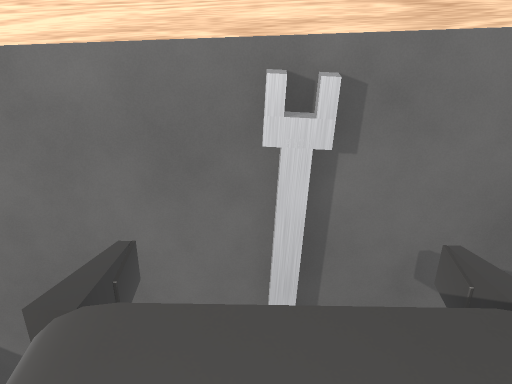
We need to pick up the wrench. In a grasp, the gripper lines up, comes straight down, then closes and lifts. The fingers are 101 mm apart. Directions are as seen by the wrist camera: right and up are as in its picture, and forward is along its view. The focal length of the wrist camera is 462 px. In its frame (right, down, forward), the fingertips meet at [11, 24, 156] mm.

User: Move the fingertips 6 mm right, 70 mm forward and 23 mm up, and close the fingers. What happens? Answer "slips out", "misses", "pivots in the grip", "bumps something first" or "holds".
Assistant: holds

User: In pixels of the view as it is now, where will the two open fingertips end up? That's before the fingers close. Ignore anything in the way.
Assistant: [186, 191] and [393, 194]

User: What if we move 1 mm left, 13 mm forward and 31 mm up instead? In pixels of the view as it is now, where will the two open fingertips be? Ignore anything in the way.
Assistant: [143, 169] and [419, 173]

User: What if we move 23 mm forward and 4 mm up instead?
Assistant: [152, 241] and [414, 245]
